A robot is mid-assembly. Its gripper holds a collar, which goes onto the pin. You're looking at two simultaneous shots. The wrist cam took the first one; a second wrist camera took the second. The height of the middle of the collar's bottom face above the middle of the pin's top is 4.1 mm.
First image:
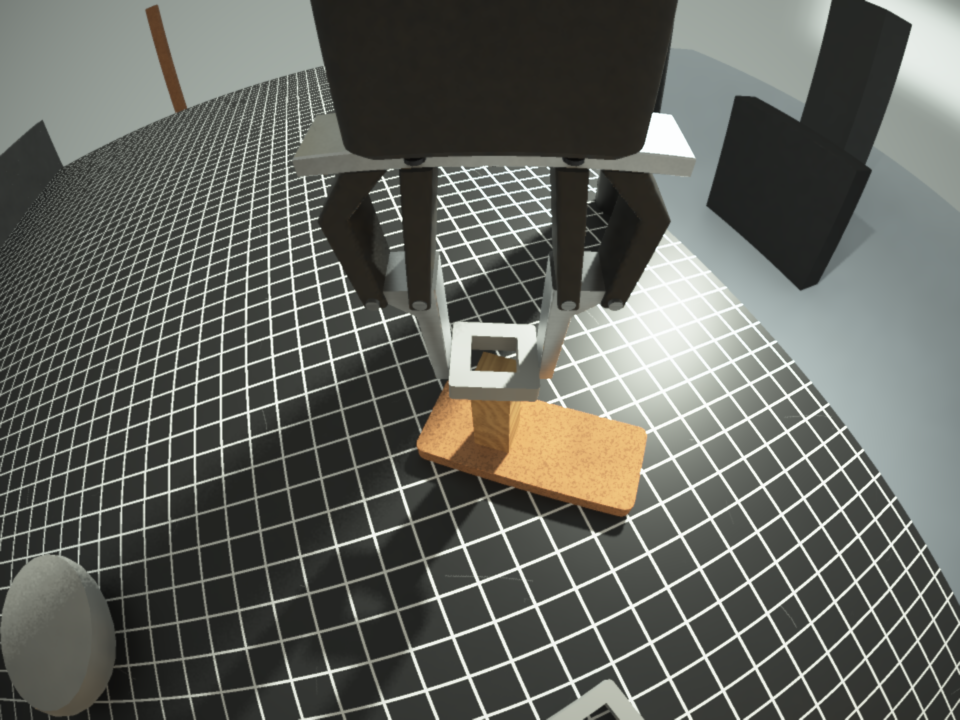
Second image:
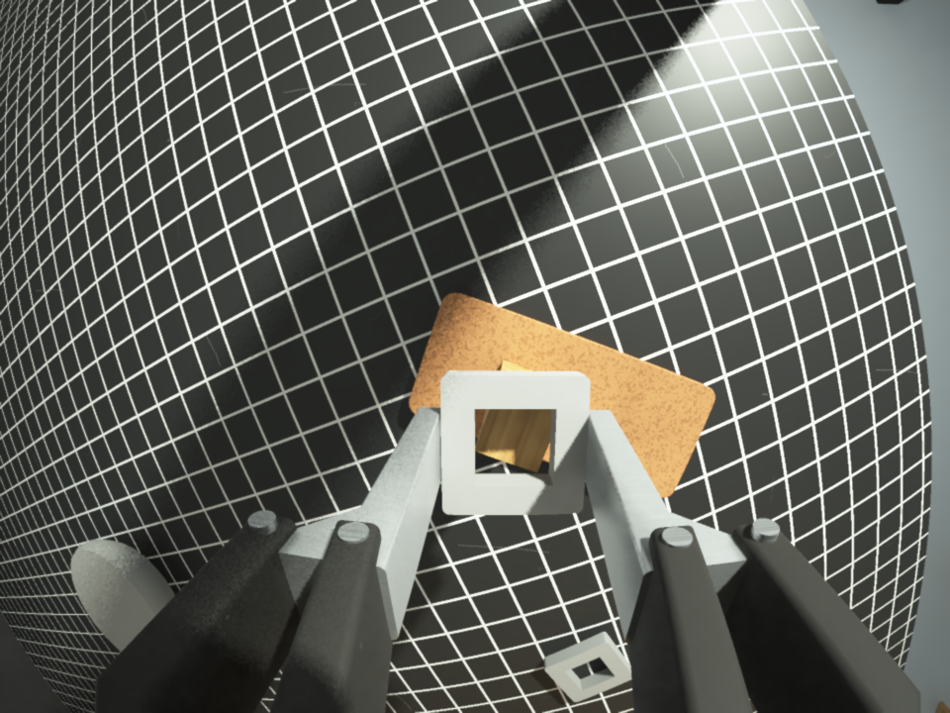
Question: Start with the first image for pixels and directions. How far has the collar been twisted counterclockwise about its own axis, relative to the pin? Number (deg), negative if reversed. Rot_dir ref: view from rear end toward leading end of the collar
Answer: +19
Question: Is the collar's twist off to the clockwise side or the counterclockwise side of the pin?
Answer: counterclockwise
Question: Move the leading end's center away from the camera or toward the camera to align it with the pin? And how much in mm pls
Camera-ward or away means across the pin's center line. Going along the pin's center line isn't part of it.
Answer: Away, 0.5 mm
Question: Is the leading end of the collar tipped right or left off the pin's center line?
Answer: Left
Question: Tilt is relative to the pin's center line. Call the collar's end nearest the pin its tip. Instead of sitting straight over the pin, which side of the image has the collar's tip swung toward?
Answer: Left
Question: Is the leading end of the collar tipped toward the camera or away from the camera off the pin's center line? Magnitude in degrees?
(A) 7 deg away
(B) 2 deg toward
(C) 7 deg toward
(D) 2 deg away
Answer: B
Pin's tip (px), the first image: (496, 372)
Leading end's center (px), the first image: (493, 367)
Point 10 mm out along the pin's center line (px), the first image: (496, 357)
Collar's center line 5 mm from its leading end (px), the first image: (494, 359)
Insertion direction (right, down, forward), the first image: [0.01, 0.64, 0.77]
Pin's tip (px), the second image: (517, 432)
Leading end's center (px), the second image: (512, 438)
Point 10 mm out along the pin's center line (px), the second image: (517, 444)
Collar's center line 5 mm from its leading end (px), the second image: (514, 444)
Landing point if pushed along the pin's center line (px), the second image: (513, 434)
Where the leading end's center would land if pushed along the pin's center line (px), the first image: (493, 373)
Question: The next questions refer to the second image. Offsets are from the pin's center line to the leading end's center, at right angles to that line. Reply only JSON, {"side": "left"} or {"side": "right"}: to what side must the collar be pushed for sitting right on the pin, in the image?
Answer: {"side": "right"}
